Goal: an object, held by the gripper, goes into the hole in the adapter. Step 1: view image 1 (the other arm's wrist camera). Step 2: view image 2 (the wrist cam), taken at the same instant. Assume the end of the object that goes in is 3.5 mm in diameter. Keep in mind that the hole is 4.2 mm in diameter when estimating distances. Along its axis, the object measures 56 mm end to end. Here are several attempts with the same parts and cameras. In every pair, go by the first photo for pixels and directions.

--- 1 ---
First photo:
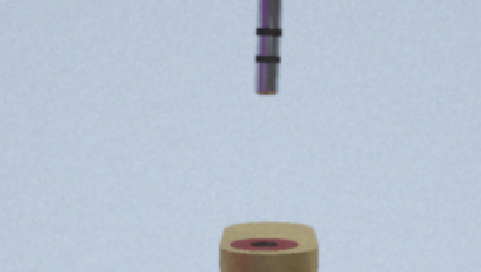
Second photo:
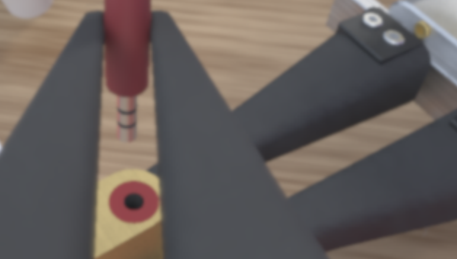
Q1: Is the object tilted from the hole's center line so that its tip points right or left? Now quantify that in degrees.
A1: 2.6° left

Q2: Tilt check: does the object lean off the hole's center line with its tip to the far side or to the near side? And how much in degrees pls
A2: 2.4° to the far side
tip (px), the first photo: (266, 94)
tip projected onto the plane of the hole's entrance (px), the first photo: (266, 242)
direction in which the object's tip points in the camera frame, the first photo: [-0.05, 0.94, 0.34]

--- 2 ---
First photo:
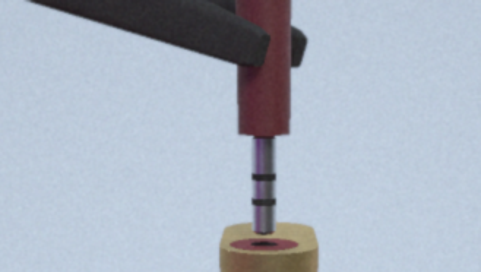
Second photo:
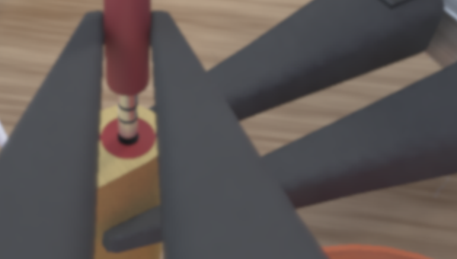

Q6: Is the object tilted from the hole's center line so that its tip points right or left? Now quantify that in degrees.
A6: 0.0°

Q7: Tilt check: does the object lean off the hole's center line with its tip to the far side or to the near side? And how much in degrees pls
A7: 0.0°
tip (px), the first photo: (264, 233)
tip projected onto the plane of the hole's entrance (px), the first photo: (264, 244)
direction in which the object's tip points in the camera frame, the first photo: [0.00, 0.95, 0.30]

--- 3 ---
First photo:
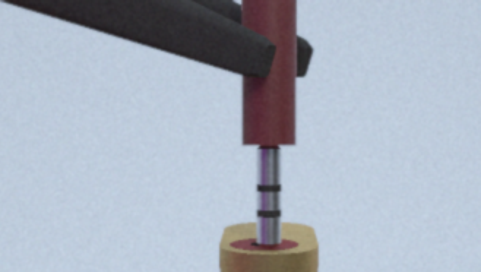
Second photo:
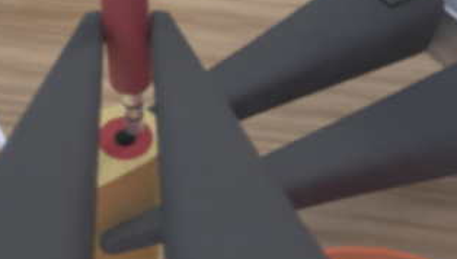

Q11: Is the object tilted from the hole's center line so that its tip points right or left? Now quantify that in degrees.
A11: 0.1° left

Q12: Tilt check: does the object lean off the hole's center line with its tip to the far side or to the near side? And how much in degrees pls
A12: 3.4° to the near side
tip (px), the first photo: (268, 246)
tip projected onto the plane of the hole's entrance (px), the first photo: (268, 247)
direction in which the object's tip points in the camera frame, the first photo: [0.00, 0.97, 0.24]
